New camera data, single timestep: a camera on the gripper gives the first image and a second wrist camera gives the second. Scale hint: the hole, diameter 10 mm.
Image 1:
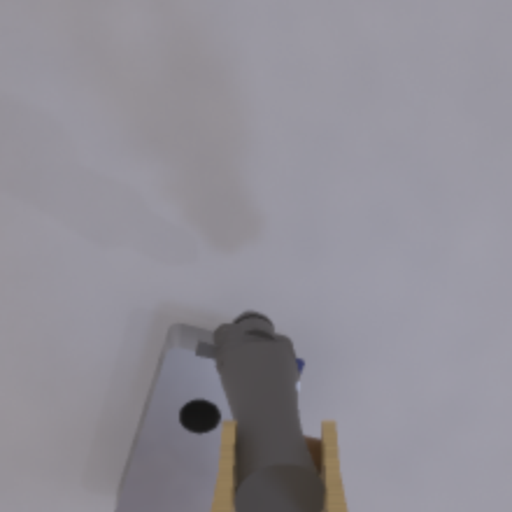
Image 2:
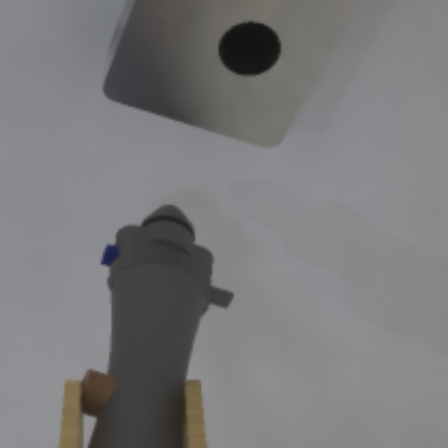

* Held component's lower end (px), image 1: [249, 320]
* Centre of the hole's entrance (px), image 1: [199, 416]
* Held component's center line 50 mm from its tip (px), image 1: [274, 463]
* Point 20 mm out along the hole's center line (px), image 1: [198, 469]
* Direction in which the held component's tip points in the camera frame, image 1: [-0.11, -0.54, 0.83]
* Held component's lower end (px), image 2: [169, 215]
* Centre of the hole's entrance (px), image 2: [249, 49]
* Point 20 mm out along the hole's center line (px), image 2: [252, 120]
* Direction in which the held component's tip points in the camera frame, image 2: [0.11, -0.70, 0.71]
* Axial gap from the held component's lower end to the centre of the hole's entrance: 6.4 mm
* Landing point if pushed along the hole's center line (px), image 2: [170, 192]
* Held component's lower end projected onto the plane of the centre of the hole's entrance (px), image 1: [248, 305]
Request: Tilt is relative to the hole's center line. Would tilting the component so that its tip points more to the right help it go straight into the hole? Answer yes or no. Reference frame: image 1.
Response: yes
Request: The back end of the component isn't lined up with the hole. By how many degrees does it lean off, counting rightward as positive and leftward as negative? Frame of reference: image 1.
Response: +3°
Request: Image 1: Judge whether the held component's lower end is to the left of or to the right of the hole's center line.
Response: Right
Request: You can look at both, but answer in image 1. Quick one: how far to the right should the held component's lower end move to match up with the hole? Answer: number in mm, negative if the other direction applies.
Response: -11.3
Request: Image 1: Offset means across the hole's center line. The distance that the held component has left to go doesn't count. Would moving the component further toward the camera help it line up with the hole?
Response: No
